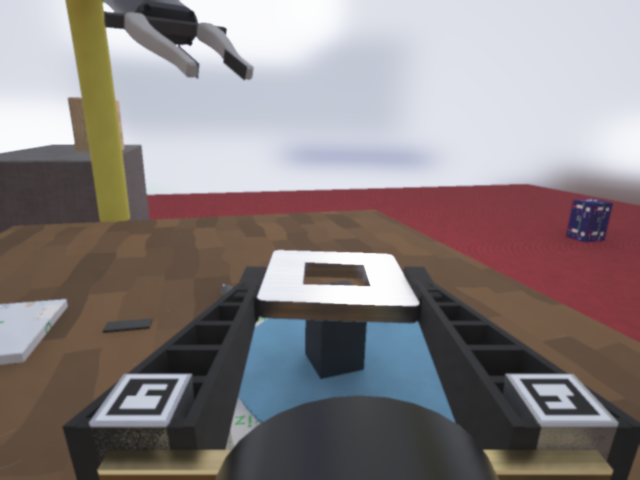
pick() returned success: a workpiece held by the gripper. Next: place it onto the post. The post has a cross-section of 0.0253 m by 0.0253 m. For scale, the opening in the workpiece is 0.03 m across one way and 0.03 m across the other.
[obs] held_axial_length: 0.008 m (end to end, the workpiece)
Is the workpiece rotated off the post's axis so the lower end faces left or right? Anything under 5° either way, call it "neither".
neither
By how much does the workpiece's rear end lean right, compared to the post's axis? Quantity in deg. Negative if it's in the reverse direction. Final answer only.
+1
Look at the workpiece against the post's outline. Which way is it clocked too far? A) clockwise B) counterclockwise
A
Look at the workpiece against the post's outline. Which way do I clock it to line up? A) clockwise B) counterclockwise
B
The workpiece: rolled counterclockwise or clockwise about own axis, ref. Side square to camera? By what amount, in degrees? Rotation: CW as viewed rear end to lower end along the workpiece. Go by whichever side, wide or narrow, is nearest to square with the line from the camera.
3° counterclockwise
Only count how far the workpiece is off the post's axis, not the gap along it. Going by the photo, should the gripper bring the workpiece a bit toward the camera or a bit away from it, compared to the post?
A bit away from the camera, 21.1 mm.
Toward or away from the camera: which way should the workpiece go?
Away from the camera
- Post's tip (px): (335, 291)
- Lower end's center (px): (334, 289)
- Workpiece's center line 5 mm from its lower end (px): (335, 279)
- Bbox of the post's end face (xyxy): [305, 280, 368, 305]
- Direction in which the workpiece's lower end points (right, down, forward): [-0.04, 0.96, 0.27]
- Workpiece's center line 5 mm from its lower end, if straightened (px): (335, 279)
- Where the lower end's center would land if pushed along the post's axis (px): (334, 309)
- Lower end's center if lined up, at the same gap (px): (336, 273)
